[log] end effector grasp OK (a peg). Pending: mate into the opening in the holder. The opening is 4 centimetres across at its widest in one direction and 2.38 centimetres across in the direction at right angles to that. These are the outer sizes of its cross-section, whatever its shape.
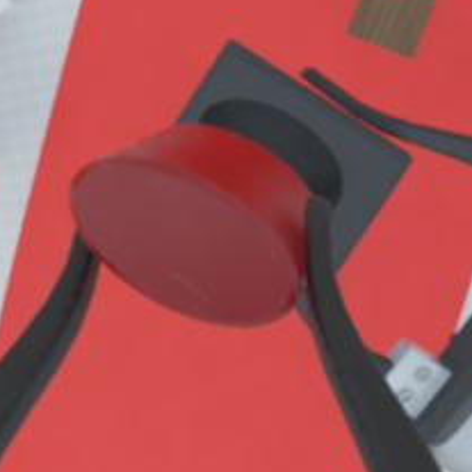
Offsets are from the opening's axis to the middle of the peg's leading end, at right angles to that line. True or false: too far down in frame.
False
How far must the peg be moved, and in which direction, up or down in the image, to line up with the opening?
2.3 mm down
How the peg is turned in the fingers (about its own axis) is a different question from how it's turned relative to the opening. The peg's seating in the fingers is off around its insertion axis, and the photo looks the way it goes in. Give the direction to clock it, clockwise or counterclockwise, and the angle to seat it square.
counterclockwise, 28°
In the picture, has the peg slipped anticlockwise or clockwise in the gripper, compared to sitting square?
clockwise
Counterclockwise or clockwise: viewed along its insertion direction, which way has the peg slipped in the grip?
It has slipped clockwise in the grip.
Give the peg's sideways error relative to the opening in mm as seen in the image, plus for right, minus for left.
-4.3 mm
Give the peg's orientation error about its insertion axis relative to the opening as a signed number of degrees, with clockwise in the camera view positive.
-4°
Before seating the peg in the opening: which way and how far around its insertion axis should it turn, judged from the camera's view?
clockwise 4°
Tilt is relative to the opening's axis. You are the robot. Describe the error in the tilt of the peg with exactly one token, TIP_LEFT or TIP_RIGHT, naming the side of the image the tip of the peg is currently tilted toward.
TIP_RIGHT
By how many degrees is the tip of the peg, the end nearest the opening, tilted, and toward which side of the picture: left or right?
3° to the right
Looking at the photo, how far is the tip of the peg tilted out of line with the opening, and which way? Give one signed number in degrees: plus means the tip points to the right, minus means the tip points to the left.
3°
